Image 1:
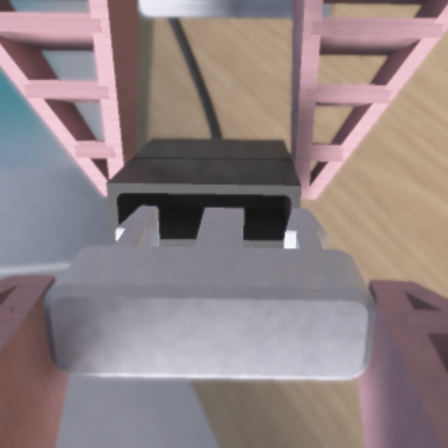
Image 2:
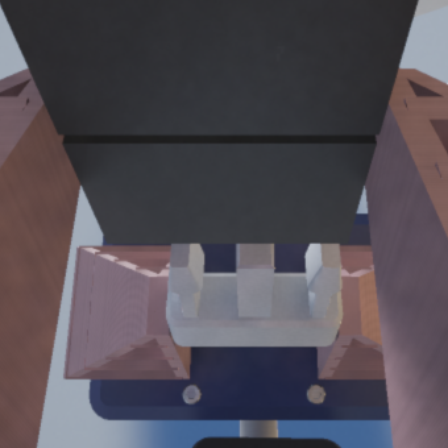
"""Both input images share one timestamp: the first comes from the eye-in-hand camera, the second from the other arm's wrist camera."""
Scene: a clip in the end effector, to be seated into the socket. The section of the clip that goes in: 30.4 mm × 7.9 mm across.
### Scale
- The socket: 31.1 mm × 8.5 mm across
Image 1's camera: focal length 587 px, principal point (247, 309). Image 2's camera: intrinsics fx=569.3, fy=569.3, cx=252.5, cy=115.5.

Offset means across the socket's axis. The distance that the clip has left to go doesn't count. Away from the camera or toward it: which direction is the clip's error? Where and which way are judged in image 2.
Toward the camera.
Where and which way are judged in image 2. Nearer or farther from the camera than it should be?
nearer
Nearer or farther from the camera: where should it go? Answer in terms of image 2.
farther
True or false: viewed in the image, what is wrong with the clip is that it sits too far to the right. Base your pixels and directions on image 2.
True
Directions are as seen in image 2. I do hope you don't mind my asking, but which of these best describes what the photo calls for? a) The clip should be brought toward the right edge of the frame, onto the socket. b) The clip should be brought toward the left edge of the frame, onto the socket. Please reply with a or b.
b
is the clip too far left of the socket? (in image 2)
no
